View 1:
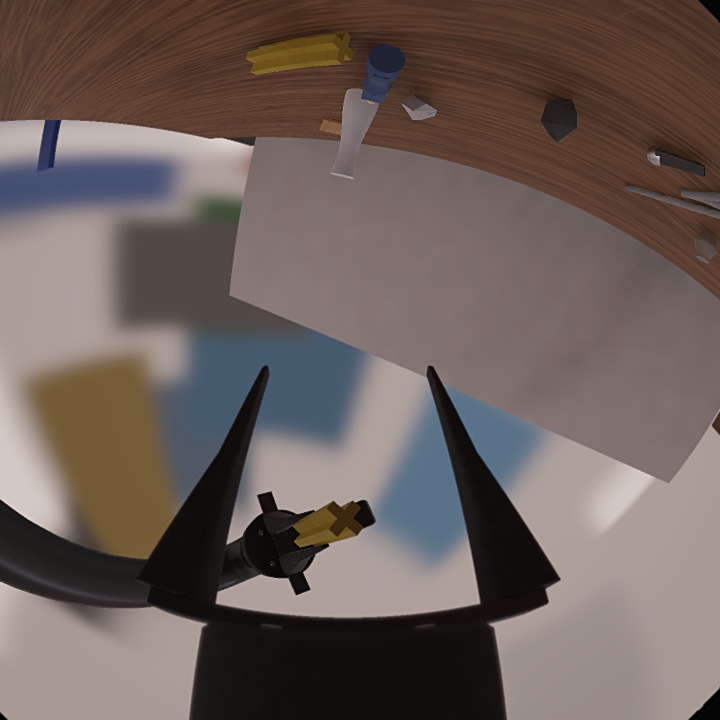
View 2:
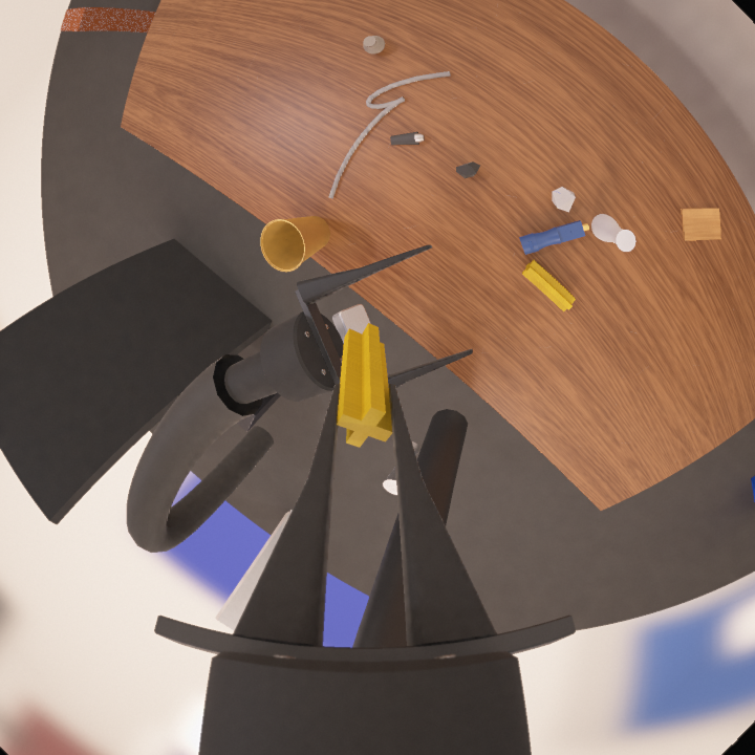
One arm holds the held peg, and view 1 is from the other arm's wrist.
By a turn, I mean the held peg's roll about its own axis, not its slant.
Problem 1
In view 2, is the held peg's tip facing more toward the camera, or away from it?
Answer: away

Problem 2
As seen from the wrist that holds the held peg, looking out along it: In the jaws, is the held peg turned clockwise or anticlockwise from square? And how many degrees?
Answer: 27° clockwise
